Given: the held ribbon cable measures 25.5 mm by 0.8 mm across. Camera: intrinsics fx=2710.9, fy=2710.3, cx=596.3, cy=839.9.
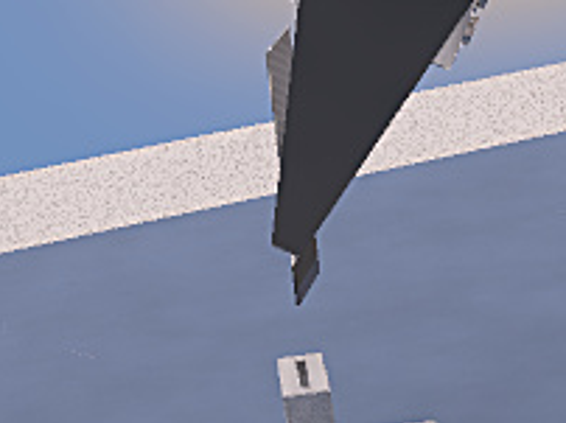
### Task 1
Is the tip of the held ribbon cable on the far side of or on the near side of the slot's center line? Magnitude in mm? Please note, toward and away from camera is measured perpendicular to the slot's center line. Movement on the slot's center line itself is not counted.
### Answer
Unclear from this view: probably between 2.0 mm to the far side and 14.0 mm to the far side. A closer look or another angle would help.
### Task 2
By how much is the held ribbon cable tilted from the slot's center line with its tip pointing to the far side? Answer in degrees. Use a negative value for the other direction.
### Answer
+4.6
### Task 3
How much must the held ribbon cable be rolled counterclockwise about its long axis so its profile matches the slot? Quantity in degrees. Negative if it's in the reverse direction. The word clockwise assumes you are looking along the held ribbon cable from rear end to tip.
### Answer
+14.8
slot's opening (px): (302, 373)
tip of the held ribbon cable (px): (308, 288)
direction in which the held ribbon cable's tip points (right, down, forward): [0.07, 0.87, 0.49]
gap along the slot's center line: 18.6 mm
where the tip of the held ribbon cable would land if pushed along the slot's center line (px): (319, 364)
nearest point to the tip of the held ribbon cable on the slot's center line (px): (291, 296)
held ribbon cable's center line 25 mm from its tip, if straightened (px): (293, 183)
